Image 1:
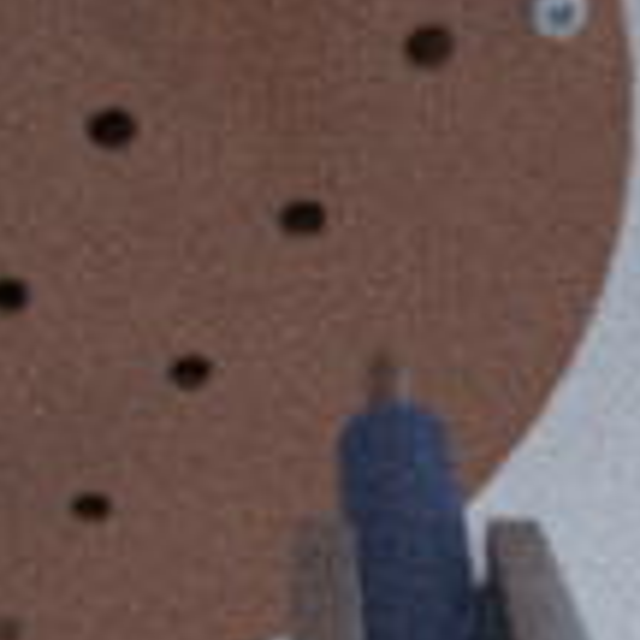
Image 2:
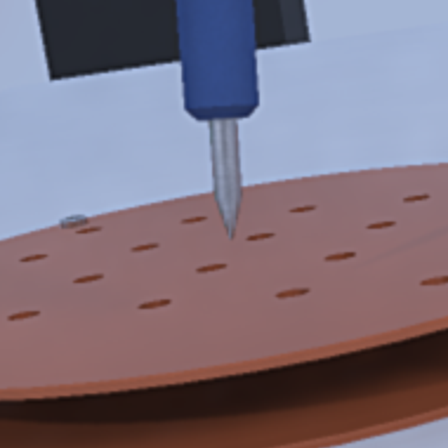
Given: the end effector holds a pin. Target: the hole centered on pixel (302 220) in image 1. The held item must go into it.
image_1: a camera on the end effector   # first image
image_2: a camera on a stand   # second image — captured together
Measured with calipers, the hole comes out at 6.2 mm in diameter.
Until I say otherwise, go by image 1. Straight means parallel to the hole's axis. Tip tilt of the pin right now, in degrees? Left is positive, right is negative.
-5°
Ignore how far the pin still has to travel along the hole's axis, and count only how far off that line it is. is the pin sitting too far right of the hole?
yes
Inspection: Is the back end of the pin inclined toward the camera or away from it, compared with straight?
The back end is inclined 8° toward the camera.
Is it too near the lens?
No
